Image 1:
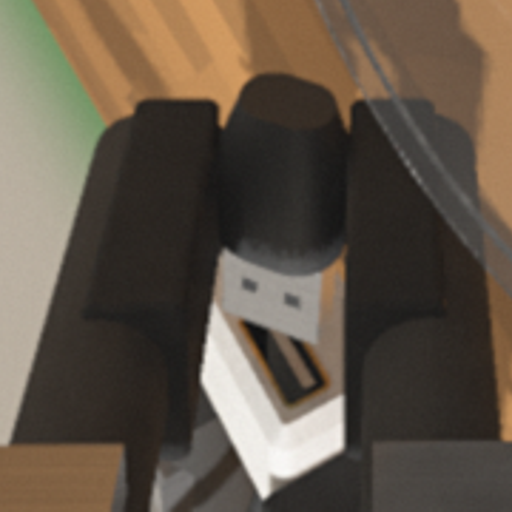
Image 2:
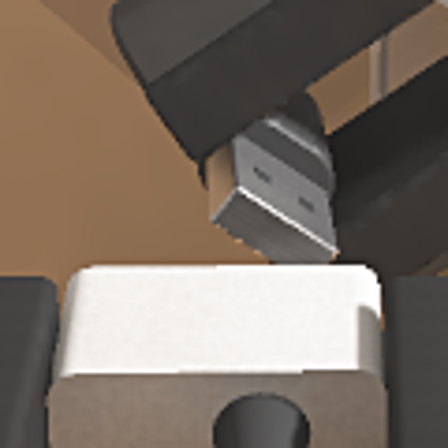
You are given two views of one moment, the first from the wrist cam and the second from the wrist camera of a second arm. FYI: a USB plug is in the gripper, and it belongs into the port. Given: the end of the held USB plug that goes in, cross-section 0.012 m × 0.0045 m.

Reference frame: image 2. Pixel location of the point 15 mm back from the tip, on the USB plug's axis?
[264, 162]
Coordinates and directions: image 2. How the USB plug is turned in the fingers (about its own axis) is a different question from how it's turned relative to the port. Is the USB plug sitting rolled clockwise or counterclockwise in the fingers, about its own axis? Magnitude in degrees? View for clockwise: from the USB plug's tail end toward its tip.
21 degrees clockwise
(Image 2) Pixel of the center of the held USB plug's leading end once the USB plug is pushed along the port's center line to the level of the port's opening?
[273, 299]
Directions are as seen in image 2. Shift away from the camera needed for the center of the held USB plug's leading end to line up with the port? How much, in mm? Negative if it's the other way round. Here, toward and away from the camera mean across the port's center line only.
+1.2
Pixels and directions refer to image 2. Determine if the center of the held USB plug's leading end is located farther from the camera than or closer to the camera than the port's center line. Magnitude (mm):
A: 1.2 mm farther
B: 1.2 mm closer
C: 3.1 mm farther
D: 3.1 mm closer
B
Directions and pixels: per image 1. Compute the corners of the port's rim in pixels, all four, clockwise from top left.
[240, 320], [278, 301], [328, 385], [289, 406]
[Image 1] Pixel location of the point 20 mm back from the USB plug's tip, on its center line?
[283, 182]
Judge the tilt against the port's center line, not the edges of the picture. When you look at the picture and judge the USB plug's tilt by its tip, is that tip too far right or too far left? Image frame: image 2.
The tip is too far right.
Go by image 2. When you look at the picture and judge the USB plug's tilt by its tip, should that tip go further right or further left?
The tip should go further left.
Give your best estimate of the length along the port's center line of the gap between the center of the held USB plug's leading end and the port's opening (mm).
9.3
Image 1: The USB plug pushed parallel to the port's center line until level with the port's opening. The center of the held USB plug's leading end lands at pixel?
[277, 363]
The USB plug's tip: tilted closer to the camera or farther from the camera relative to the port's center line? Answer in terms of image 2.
Closer
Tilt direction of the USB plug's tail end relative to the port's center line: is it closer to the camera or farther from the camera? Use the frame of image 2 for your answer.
Farther
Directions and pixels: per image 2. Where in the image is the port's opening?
[263, 311]
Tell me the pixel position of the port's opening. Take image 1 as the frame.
[283, 352]
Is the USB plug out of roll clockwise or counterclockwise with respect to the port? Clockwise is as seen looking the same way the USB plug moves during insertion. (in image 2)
Counterclockwise
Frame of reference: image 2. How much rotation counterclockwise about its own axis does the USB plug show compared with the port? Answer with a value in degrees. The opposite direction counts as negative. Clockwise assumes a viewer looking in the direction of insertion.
+38
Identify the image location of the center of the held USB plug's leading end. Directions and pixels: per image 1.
[277, 314]
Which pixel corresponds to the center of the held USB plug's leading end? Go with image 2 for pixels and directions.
[274, 237]
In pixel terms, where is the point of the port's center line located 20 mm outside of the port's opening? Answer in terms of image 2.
[266, 185]
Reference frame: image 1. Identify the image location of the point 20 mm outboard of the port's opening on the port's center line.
[282, 243]
